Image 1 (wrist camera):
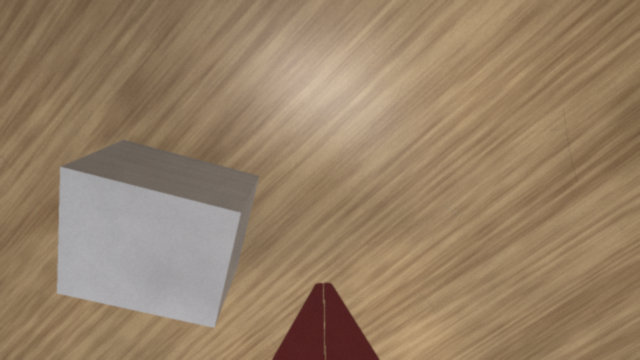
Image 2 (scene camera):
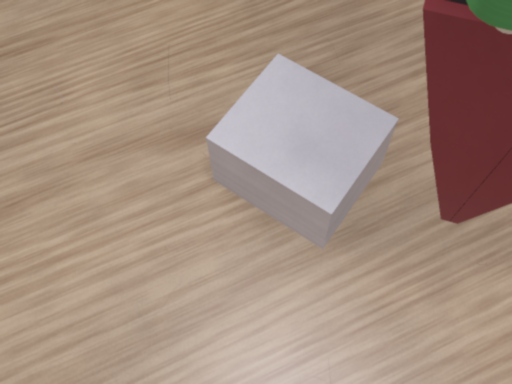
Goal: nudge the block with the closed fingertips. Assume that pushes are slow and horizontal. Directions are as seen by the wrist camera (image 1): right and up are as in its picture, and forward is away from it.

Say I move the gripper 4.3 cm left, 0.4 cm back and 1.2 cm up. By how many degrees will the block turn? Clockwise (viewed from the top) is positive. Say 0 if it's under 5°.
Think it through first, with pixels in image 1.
The push goes from (323, 286) to (195, 256).
In image 1, it goes mostly left.
The center of mass is at (167, 229). Projected to the push's height, it's at (151, 247).
The push's line passes through the center of mass.
Pushing left, through the center of mass, slides it with almost no turn.
Answer: 0
